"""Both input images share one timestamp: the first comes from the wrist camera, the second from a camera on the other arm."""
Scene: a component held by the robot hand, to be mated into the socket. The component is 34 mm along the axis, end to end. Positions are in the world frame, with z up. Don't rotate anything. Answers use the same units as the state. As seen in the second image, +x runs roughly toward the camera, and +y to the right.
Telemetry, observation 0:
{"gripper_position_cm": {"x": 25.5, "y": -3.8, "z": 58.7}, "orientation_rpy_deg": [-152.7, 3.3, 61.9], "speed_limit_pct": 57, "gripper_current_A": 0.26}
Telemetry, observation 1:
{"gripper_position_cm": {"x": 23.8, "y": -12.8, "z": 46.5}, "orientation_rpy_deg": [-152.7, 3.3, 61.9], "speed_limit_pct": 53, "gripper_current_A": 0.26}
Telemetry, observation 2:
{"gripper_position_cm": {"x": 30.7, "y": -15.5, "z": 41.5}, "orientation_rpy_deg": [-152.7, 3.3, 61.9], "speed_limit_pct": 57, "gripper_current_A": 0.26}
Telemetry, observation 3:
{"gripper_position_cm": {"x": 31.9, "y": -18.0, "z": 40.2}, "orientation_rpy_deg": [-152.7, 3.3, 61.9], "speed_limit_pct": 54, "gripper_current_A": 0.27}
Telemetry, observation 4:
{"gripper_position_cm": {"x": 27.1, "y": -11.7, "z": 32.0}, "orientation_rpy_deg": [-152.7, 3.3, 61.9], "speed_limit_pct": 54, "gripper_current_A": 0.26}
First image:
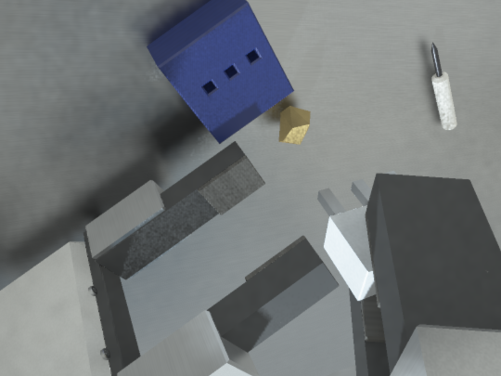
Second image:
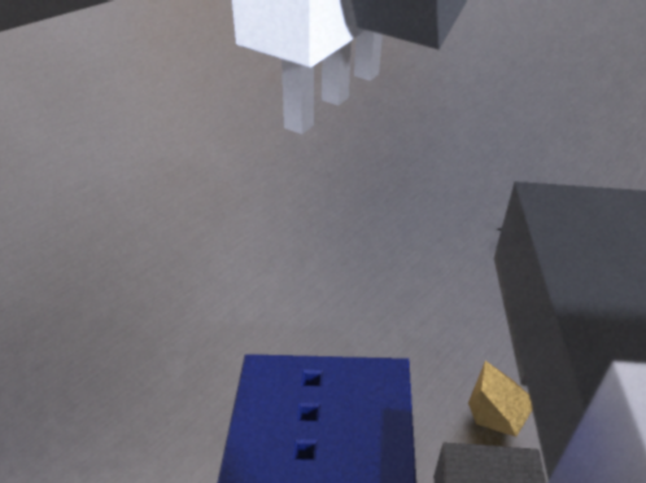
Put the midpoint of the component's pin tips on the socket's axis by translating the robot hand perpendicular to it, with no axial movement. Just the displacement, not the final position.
{"x": 0.8, "y": -0.8, "z": 0.0}
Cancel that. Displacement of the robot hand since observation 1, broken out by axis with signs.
{"x": 3.3, "y": 1.1, "z": -14.5}
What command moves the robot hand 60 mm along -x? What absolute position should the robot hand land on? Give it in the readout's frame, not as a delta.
{"x": 21.1, "y": -11.7, "z": 32.0}
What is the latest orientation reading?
[-152.7, 3.3, 61.9]
